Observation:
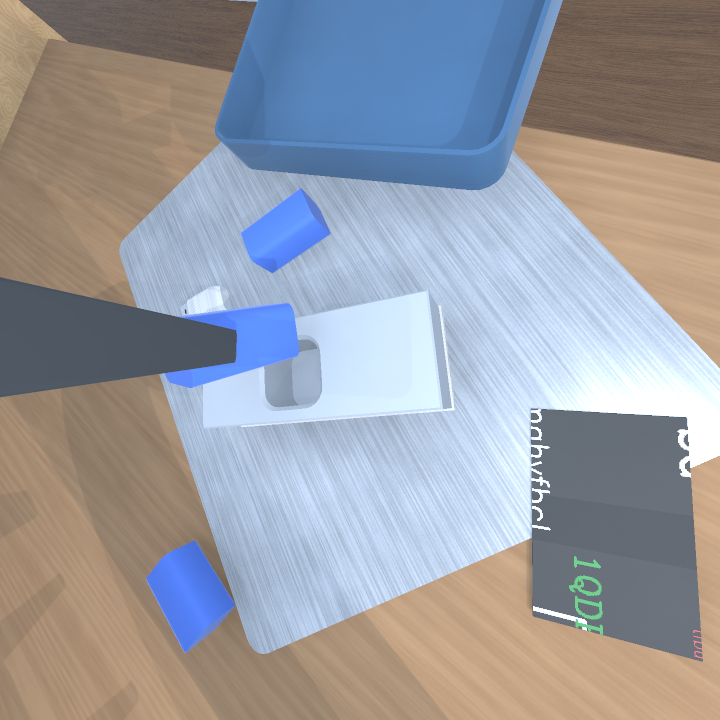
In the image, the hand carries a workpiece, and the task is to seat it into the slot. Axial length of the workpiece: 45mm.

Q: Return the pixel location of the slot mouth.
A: (288, 373)
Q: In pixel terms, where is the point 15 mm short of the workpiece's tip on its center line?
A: (249, 336)
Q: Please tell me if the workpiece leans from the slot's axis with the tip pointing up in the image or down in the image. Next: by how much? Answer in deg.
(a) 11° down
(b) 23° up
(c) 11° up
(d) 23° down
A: b
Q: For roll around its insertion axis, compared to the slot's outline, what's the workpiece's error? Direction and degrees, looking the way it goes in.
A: Clockwise 11°
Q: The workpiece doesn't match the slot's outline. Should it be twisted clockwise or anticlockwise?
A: anticlockwise
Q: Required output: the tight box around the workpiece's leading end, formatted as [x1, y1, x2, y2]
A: [259, 302, 300, 357]
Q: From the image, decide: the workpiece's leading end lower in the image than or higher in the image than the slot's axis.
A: Higher
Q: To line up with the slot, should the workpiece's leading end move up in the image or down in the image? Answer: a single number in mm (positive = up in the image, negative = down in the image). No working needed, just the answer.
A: -17.9
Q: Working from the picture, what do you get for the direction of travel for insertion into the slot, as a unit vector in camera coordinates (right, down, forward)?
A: [0.37, 0.13, 0.92]
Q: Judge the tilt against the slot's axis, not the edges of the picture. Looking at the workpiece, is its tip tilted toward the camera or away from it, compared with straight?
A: toward
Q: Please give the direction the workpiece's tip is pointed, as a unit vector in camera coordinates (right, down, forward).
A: [0.63, -0.22, 0.74]
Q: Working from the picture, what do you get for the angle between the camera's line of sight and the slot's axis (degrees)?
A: 34
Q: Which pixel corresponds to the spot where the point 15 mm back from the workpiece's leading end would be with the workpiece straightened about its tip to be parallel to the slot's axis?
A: (257, 322)
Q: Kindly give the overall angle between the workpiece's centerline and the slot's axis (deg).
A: 27
